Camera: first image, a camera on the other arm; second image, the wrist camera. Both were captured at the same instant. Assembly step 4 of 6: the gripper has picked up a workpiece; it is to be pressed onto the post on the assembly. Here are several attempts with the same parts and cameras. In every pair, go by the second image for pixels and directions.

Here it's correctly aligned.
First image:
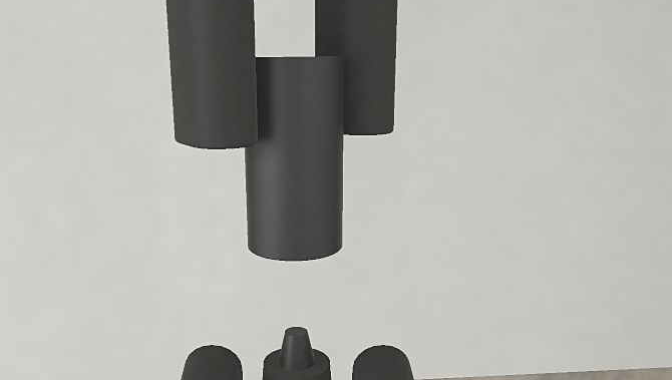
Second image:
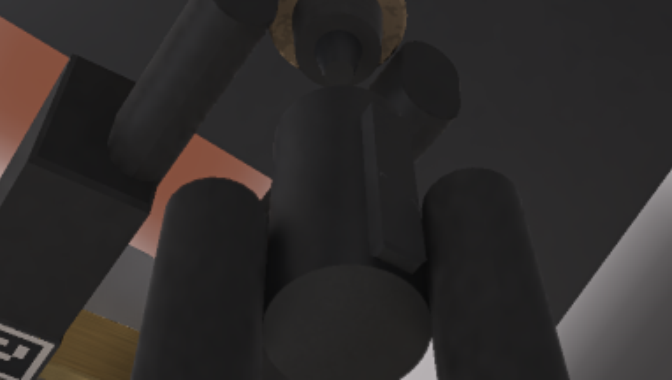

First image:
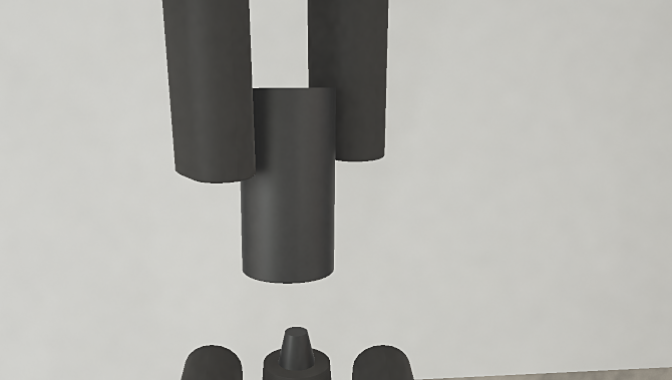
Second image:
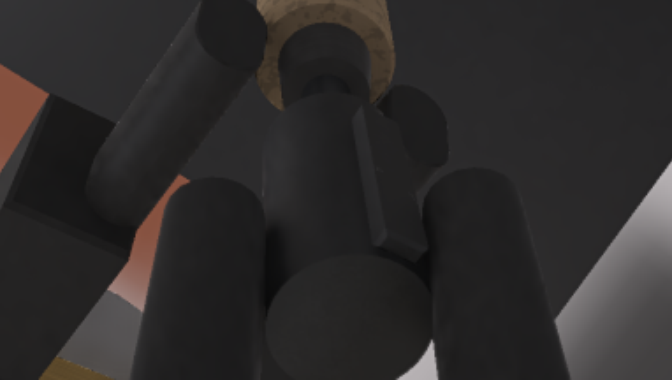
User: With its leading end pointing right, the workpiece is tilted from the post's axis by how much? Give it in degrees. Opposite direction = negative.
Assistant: -2
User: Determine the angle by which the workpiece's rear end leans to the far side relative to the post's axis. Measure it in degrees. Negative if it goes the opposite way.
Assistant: -2
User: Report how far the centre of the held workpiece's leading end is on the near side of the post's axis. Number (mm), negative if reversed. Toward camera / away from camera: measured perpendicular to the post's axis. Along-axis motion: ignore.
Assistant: 2.7
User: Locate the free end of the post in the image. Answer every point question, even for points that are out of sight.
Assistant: (327, 119)
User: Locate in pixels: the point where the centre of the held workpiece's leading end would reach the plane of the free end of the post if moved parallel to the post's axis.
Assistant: (327, 103)

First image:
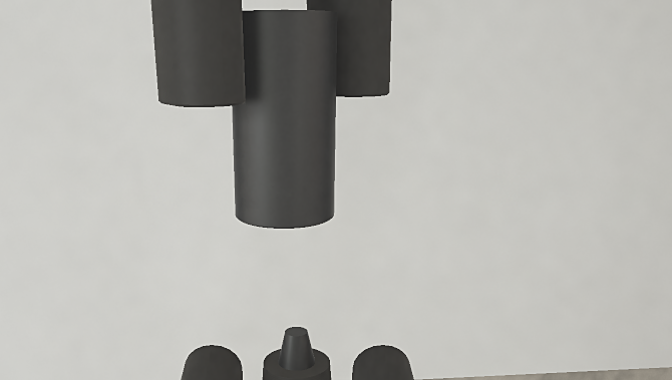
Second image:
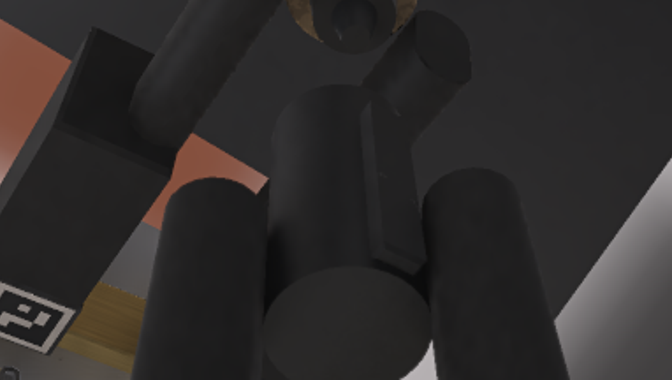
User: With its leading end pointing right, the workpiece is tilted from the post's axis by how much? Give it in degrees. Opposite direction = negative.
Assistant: 0
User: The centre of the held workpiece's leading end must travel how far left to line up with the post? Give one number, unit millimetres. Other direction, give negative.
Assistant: -3.4
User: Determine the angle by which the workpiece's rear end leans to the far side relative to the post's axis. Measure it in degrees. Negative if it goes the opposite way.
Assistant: 1
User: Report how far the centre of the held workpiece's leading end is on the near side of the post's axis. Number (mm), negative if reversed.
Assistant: -1.8
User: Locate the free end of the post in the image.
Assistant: (356, 37)
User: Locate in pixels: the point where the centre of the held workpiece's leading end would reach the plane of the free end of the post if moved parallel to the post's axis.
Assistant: (335, 49)

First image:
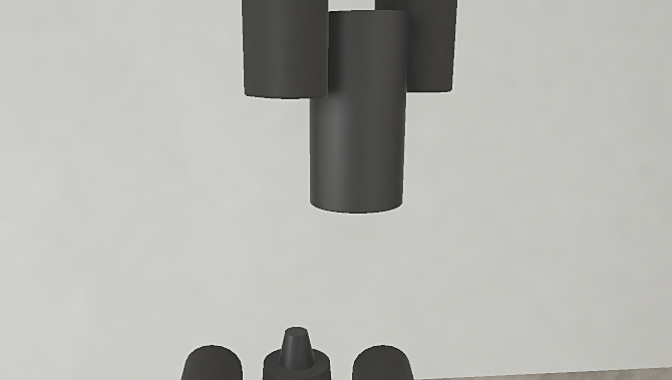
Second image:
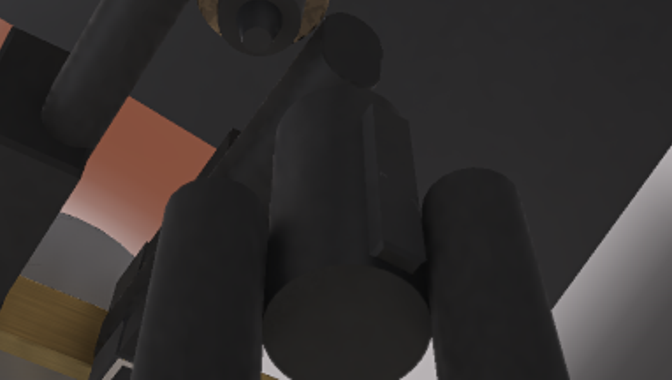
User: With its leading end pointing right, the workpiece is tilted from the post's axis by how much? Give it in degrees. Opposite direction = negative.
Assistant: 0
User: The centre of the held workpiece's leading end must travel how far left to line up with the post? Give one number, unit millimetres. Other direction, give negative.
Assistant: 13.0
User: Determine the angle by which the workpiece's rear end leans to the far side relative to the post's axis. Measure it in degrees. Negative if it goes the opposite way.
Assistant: 0
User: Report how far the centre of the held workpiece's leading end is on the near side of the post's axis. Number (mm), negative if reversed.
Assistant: -1.1
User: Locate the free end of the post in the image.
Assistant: (257, 40)
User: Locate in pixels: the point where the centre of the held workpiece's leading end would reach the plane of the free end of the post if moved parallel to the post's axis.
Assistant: (339, 49)
